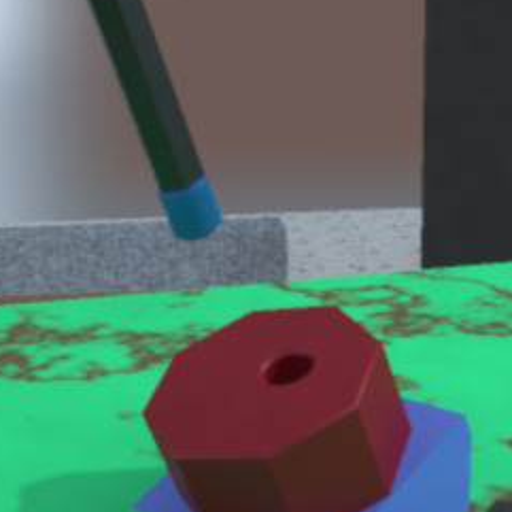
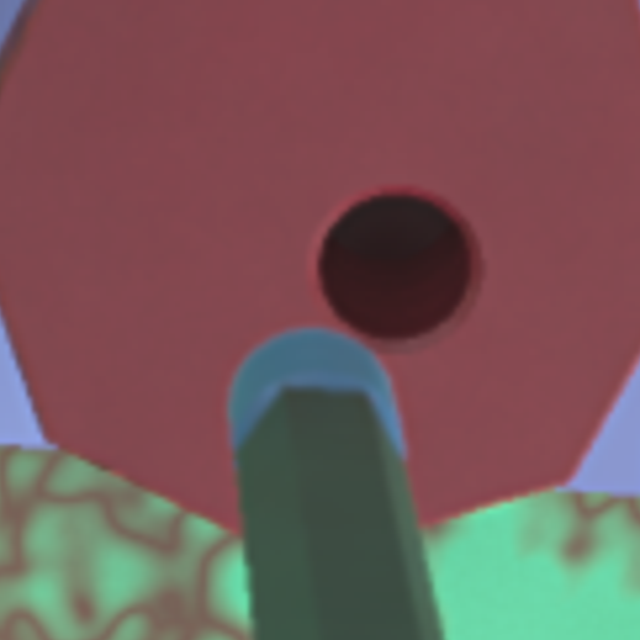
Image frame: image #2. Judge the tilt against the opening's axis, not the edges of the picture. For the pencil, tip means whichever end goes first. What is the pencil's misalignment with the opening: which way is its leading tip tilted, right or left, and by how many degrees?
Left, 2 degrees
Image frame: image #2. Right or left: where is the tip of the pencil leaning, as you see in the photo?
left
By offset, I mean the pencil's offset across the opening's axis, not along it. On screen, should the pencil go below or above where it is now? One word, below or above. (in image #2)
below
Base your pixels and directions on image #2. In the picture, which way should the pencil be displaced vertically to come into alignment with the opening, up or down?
Down
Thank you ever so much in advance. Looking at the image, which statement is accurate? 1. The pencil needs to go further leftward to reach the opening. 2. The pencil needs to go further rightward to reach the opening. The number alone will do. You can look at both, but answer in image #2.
2
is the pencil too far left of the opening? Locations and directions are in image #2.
yes
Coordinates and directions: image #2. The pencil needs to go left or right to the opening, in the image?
Right
